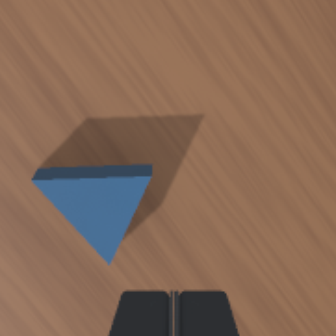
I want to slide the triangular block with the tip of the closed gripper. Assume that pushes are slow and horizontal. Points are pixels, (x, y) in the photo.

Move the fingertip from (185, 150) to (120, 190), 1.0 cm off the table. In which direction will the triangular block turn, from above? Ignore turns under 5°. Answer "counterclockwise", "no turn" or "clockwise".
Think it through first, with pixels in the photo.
In the photo, it goes mostly left.
The center of mass is at (99, 201).
The push's line passes through the center of mass.
Pushing left, through the center of mass, slides it with almost no turn.
Answer: no turn
